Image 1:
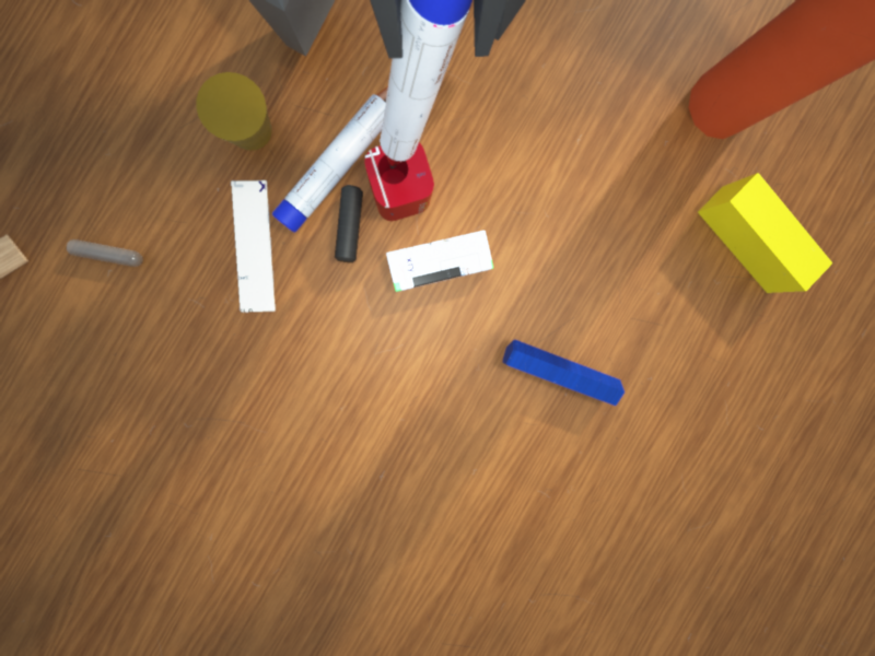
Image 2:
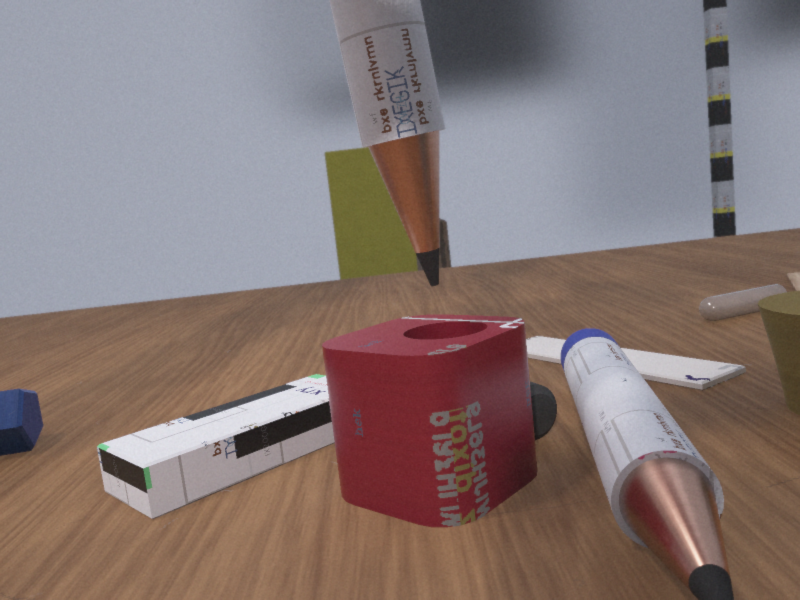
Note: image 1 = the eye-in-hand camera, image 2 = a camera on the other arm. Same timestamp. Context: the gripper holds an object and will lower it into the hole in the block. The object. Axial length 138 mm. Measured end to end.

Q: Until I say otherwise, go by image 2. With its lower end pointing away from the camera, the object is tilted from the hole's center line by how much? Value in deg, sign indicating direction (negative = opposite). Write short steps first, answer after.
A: If it were straight, the object would be seen about 83° from end-on
It's seen about 79° from end-on
Its top leans 83 - 79 = 4° nearer to the camera, so its lower end points further from the camera
Final answer: 4

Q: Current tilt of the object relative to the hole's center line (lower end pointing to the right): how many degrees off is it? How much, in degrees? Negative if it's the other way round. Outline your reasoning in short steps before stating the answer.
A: Lower end at (434, 285)
50 mm back along its center line: (387, 59)
If it were straight, that would be at (410, 57)
The difference has a component of 23.6 px to the left
At about 4.67 px/mm, that's 23.6 / 4.67 = 5.1 mm
Its top leans asin(5.1 / 50) = 6° that way, so its lower end points to the right
Final answer: 6

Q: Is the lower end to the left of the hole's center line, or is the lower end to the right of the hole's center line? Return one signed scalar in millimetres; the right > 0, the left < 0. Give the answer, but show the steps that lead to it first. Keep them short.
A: Lower end at (434, 285), hole at (445, 329)
Gap along the axis ≈ 10.0 mm
Pushed straight in, it lands at (439, 328)
Its miss has a component of 5.7 px to the left
Scale that way ≈ 4.41 px/mm
Offset = 5.7 / 4.41 = 1.3 mm
Final answer: -1.3

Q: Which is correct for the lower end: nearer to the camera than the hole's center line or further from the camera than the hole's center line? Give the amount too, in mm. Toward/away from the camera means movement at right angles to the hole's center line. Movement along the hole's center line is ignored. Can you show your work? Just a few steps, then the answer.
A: Image 2: lower end at (434, 285), hole at (445, 329)
Image 1: lower end at (392, 167), hole at (393, 168)
Let g be the gap along the axis, d the offset away from image 2's camera, and s the offset to the right in image 2
s ≈ -1.3 mm
In image 2 it looks 10.3 mm out along the axis: 0.98 g + 0.19 d = 10.3
In image 1 it looks 0.9 mm out along the axis: 0.35 g - 0.75 d + 0.56 s = 0.9
Solving: g = 10.0 mm, d = 2.5 mm
Final answer: 2.5 mm further
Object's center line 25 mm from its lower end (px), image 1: (396, 149)
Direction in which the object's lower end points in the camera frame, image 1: [-0.22, -0.05, 0.97]
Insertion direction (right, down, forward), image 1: [-0.10, -0.05, 0.99]
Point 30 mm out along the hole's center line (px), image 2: (431, 195)
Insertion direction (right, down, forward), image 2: [0.11, 0.98, 0.14]
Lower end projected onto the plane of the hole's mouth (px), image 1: (392, 173)
